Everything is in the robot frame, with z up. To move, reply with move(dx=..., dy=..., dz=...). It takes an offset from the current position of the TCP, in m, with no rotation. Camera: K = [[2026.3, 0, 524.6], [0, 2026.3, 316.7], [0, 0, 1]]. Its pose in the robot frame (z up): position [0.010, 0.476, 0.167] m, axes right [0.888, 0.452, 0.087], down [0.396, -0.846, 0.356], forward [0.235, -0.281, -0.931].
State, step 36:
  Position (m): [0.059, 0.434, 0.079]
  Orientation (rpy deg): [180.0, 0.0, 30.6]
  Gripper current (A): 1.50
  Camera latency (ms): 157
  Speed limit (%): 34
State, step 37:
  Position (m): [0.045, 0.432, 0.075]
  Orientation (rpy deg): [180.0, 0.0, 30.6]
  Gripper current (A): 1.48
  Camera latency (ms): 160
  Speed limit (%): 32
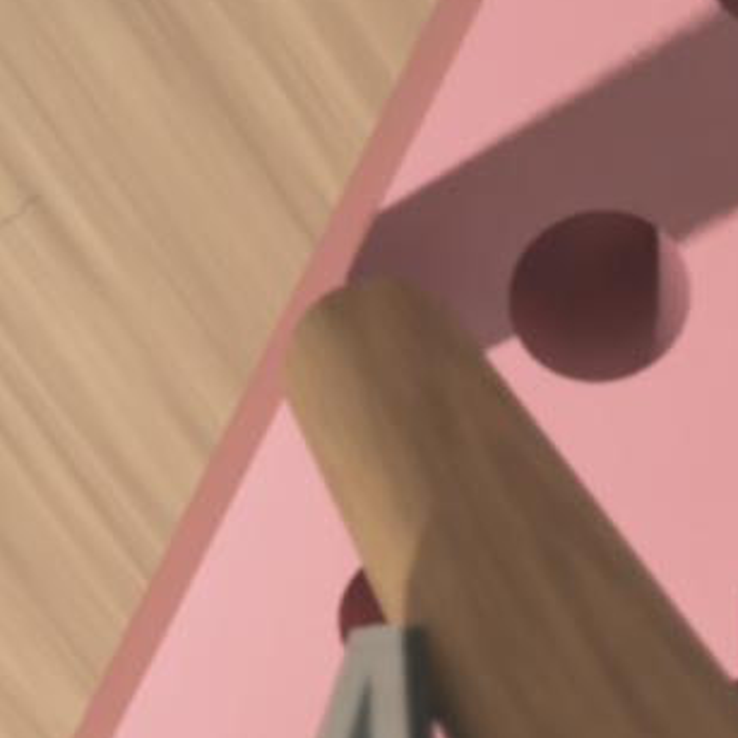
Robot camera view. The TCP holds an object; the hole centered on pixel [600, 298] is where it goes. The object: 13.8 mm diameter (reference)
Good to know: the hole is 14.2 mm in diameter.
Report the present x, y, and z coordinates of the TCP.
[0.045, 0.432, 0.075]
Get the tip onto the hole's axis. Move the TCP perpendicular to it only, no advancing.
move(dx=0.015, dy=0.009, dz=0.000)
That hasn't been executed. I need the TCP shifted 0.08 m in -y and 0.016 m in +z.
move(dx=0.000, dy=-0.080, dz=0.016)
